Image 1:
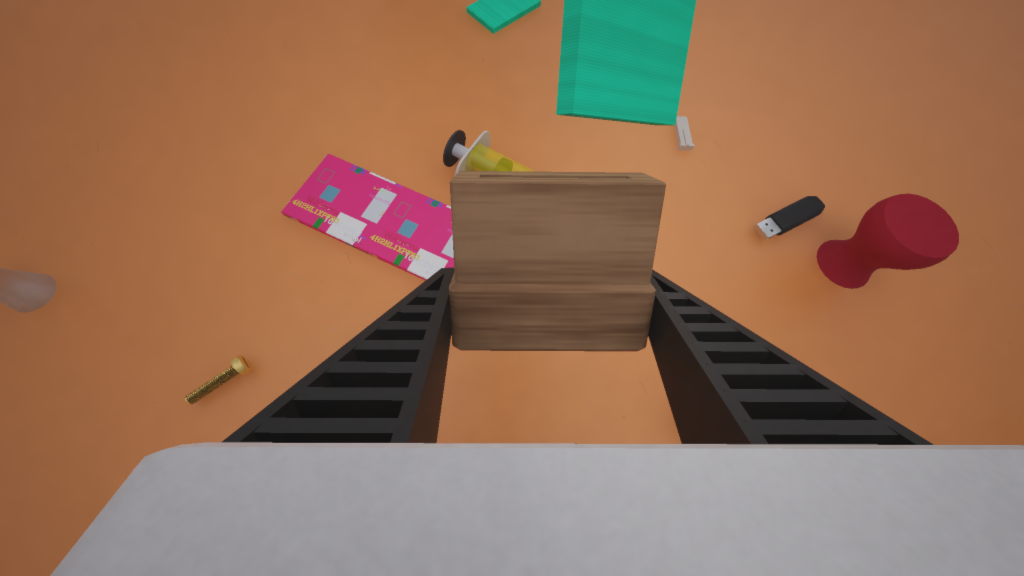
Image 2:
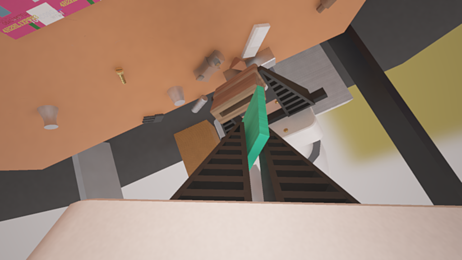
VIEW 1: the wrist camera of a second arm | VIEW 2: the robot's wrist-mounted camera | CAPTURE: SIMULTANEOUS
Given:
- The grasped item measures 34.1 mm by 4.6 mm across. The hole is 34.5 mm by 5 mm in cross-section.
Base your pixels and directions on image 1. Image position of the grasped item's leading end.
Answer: (621, 120)
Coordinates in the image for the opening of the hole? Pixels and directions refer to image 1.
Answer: (554, 176)
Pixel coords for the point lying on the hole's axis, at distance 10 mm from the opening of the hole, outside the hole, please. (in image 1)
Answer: (557, 129)
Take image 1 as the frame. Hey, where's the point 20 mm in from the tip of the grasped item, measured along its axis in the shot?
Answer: (634, 11)
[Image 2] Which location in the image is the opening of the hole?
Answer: (236, 106)
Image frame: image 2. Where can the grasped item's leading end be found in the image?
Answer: (251, 106)
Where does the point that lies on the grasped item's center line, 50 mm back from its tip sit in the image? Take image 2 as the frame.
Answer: (250, 152)
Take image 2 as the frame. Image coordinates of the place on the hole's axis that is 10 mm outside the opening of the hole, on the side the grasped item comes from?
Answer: (235, 112)
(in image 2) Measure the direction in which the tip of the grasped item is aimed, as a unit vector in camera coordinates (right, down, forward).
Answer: [0.10, -0.58, 0.81]
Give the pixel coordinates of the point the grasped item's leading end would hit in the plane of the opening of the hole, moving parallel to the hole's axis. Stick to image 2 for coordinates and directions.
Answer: (251, 98)
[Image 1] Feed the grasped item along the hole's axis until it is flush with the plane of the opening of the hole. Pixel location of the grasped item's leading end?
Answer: (614, 177)
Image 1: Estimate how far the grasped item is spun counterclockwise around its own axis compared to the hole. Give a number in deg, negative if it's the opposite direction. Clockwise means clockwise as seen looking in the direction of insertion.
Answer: 36
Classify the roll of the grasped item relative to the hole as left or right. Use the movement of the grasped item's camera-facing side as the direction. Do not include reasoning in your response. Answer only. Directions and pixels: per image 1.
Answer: Right
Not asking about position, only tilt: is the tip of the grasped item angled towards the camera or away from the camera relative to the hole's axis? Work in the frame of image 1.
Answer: Towards
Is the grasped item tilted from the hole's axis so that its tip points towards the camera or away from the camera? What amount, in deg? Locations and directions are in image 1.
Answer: Towards, 4°
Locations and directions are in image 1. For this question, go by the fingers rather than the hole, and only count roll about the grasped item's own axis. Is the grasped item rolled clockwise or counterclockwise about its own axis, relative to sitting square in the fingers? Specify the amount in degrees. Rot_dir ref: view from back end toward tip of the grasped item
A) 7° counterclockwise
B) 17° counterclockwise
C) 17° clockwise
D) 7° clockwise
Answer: C
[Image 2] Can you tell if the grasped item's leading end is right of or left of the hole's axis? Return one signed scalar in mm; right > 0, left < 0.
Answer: 11.4
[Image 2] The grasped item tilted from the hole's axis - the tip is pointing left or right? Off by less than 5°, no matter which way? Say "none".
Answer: none
